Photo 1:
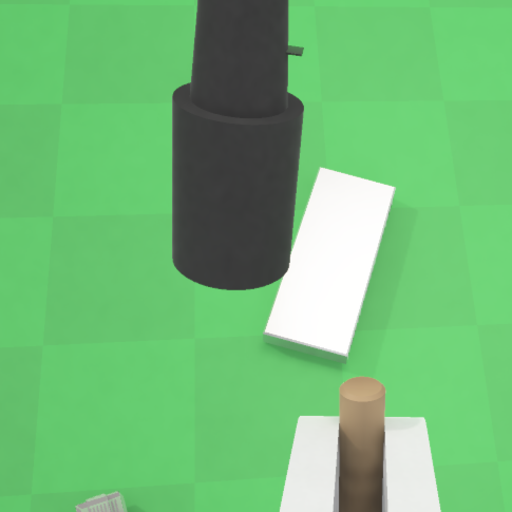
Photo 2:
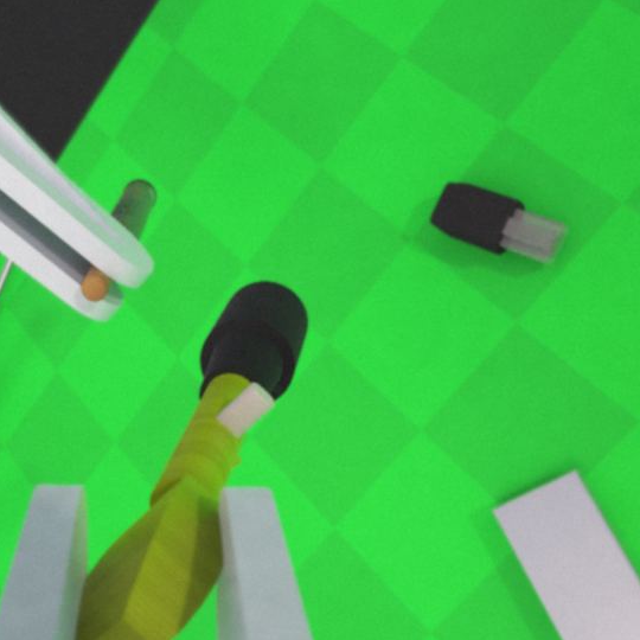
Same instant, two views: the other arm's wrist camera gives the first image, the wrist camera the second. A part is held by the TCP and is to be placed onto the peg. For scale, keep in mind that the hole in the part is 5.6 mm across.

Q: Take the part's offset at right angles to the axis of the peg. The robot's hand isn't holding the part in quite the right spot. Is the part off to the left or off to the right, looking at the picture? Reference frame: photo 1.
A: It's off to the left.
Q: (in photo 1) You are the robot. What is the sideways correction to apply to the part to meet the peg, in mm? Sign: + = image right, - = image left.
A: +15.9 mm
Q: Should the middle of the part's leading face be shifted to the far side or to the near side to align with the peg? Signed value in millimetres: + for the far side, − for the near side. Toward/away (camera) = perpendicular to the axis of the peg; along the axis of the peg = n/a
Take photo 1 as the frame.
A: -30.5
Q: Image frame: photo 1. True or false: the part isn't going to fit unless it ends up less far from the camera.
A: True
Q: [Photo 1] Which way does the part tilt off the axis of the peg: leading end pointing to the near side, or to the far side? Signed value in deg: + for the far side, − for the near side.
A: 8
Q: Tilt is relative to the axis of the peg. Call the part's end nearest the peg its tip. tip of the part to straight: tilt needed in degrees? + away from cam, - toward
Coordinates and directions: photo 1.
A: -8°
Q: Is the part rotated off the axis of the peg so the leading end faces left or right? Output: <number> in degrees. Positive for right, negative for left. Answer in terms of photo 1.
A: -6
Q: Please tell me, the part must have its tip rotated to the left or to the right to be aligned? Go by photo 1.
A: To the right.
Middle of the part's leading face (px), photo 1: x=231, y=260
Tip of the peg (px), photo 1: x=362, y=386
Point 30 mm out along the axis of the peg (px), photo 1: x=366, y=119
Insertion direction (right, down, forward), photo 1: [-0.03, 0.90, 0.43]
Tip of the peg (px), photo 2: x=93, y=289
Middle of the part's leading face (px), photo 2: x=265, y=321
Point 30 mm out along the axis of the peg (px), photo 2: x=69, y=340
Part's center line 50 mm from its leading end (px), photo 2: x=217, y=427
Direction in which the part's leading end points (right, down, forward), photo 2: [0.24, -0.34, 0.91]
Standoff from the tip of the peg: 3.4 mm
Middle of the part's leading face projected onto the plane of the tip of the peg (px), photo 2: x=265, y=315
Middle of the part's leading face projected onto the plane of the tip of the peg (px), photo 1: x=233, y=282
